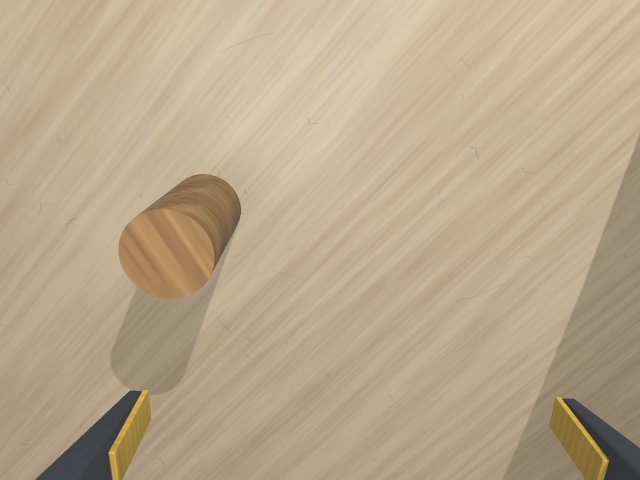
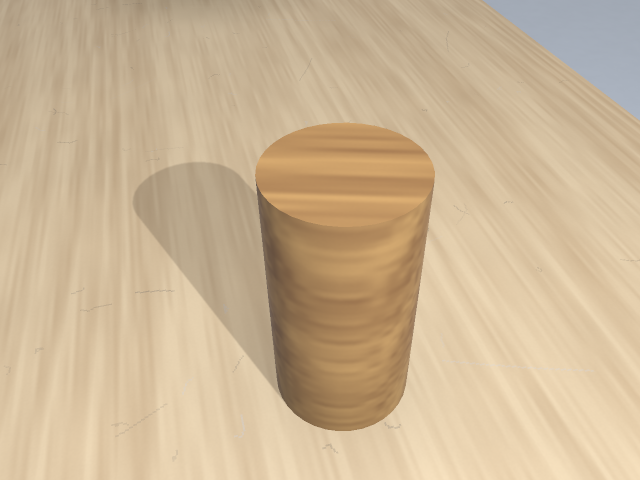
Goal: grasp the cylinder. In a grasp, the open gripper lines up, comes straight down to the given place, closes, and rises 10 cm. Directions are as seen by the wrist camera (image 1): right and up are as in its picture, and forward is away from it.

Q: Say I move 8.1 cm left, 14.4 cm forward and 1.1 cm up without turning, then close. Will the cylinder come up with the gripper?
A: No

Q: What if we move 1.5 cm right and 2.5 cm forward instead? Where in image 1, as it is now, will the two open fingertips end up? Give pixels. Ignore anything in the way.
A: (239, 371) and (561, 377)
